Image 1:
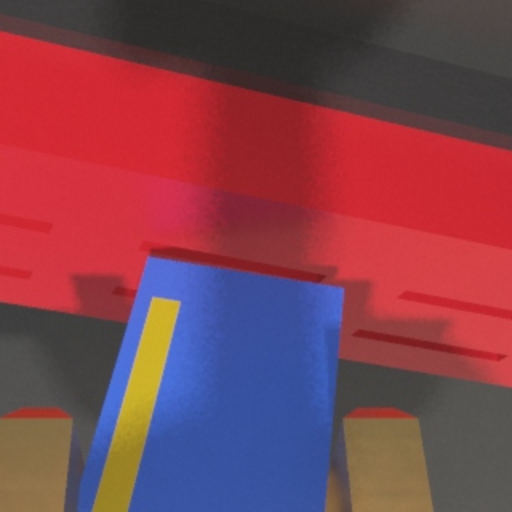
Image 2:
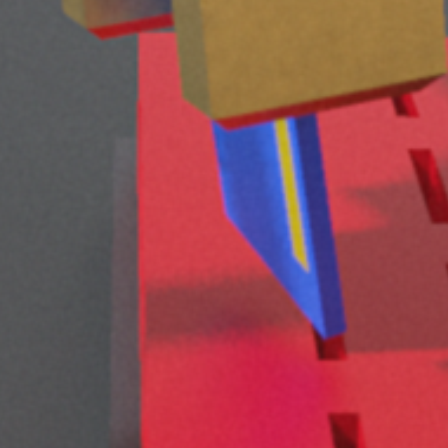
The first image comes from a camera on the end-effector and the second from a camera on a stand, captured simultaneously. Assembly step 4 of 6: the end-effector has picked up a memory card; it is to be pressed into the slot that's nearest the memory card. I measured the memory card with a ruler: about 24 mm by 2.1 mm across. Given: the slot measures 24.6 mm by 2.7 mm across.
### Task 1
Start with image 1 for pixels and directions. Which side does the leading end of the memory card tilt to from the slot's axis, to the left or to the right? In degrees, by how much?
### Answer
Right, 8 deg

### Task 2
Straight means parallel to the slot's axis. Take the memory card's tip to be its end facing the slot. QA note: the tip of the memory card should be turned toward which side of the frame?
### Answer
Left

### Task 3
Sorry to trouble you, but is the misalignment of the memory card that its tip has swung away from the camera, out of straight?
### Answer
Yes

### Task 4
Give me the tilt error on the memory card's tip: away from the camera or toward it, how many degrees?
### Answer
Away from the camera, 13°

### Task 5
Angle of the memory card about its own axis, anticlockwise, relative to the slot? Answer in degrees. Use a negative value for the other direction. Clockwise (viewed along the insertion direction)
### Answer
19

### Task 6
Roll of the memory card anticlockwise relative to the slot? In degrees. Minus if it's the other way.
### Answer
19

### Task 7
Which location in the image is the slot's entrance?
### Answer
(234, 262)

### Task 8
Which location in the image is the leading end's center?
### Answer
(244, 276)

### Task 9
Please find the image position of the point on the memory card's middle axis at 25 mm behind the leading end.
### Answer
(207, 469)

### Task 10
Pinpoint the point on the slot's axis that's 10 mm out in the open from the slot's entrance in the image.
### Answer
(232, 338)

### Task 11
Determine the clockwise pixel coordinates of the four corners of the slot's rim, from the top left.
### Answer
(143, 240), (327, 275), (318, 283), (137, 250)

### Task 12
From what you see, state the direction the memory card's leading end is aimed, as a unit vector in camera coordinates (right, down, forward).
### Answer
[0.18, -0.62, 0.76]

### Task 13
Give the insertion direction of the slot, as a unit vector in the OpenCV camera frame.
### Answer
[0.04, -0.79, 0.61]

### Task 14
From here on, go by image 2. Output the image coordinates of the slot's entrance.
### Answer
(323, 308)

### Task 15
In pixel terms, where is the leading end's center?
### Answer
(284, 272)

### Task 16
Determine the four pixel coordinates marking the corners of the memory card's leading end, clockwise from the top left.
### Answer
(226, 216), (246, 210), (347, 332), (325, 340)

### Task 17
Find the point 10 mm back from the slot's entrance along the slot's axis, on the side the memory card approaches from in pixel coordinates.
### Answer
(327, 206)

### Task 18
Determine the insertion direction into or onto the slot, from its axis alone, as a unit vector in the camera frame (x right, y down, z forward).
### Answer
[-0.03, 0.95, 0.32]

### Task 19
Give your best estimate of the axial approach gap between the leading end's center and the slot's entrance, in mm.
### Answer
3.5 mm

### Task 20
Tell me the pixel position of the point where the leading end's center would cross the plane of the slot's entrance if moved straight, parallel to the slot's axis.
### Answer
(283, 307)

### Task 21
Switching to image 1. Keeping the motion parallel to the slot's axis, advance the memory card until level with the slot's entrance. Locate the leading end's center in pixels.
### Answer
(245, 250)
